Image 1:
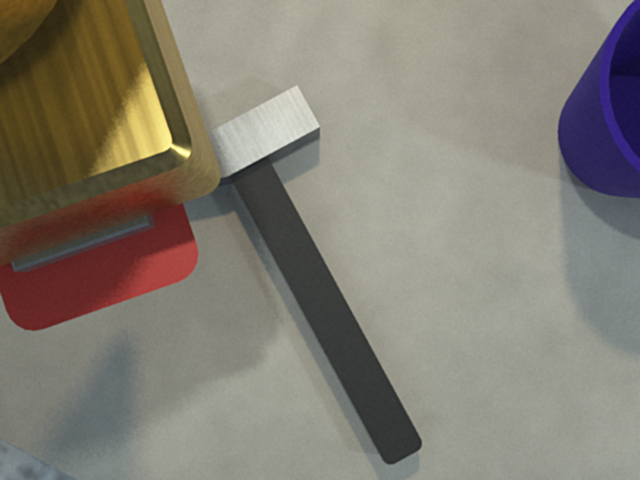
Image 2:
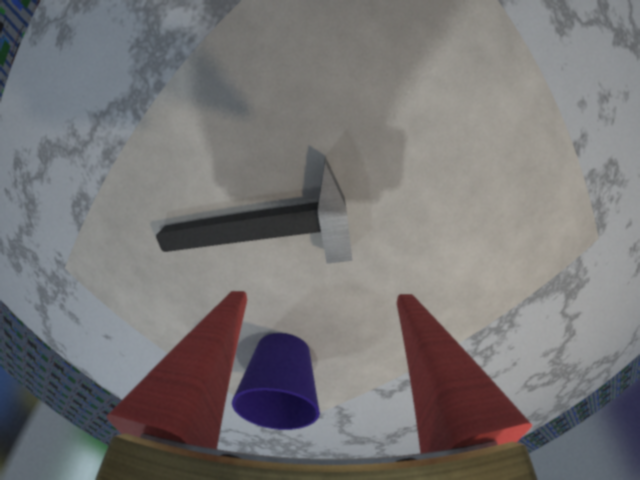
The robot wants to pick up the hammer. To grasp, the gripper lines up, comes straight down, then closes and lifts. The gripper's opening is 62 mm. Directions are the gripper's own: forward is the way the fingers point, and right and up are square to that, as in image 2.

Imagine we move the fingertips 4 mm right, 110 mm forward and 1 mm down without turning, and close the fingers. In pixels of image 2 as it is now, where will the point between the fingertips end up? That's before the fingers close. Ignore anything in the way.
(329, 199)

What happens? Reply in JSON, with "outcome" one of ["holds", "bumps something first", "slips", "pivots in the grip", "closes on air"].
{"outcome": "closes on air"}
